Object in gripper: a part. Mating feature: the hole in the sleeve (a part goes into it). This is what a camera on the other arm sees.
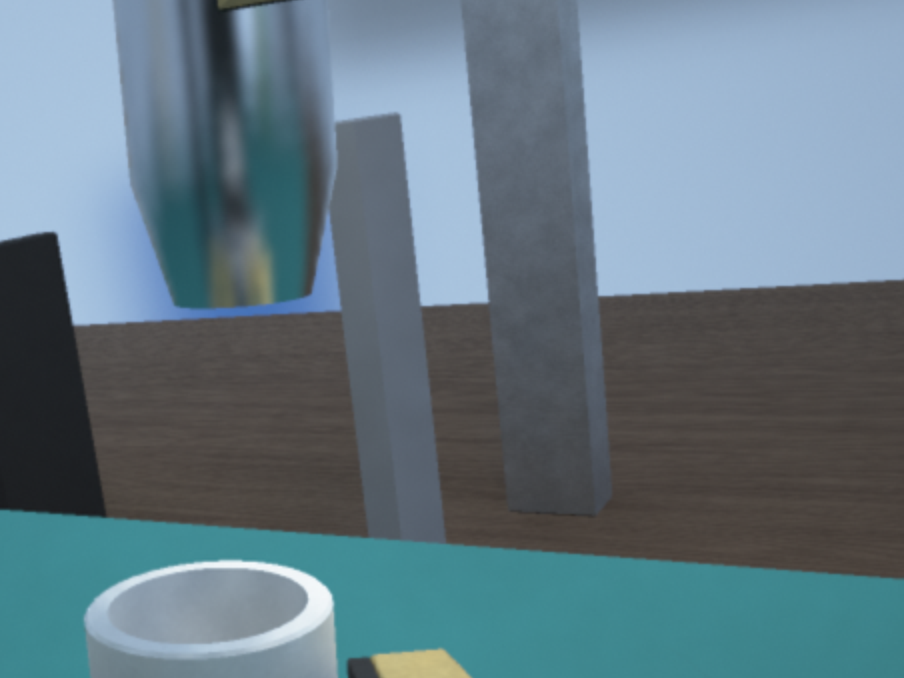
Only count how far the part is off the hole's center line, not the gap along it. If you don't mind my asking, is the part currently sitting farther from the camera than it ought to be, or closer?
farther
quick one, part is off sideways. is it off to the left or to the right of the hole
to the right
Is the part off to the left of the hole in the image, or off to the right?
It's off to the right.
